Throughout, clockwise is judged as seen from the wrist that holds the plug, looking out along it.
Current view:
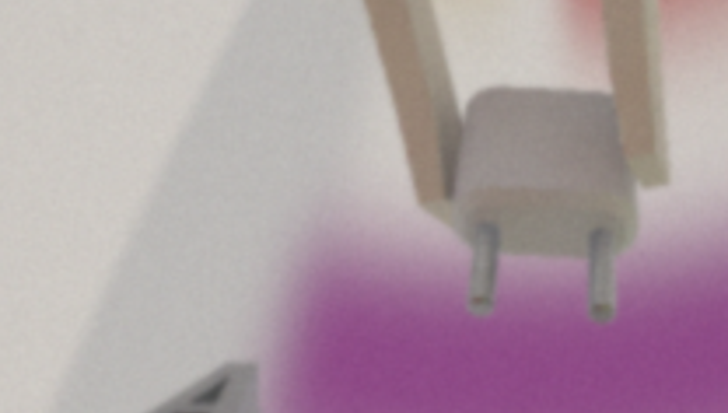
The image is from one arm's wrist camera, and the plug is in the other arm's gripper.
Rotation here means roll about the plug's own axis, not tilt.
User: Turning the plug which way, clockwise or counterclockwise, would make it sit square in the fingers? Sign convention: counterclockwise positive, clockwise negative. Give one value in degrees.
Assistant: -19
